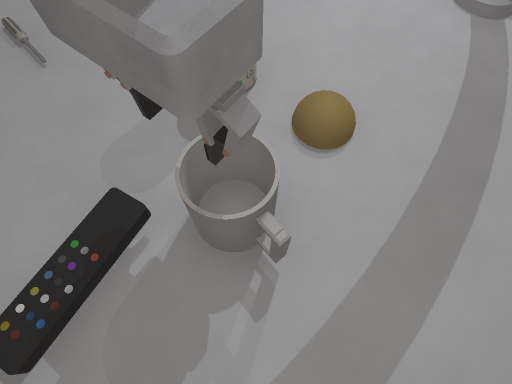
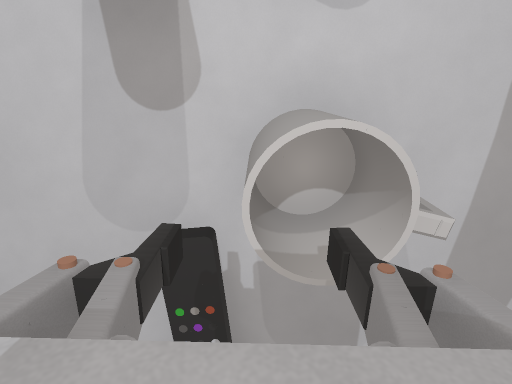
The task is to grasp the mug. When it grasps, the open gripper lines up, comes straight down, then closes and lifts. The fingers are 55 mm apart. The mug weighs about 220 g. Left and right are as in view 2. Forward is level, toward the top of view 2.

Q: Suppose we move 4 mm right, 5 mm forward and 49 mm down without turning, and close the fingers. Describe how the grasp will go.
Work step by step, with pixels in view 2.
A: Open fingertips: [211, 188] and [316, 191]
Their height above the table: 64 mm
Way in: clear.
The fingers overlap it by 25 mm from their tips.
Width at the pads: 3 mm
Once gripped, the pads press on it head-on.
Weight: about 220 g
Center of mass: [321, 181], 44 mm horizontally from the middle of where it's gripped
The pads can hold that.
Answer: It's held firmly, and lifts cleanly.

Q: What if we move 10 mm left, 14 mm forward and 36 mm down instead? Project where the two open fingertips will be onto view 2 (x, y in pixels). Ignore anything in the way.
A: [177, 179] and [292, 182]

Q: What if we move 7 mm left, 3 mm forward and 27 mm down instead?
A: [180, 207] and [300, 210]
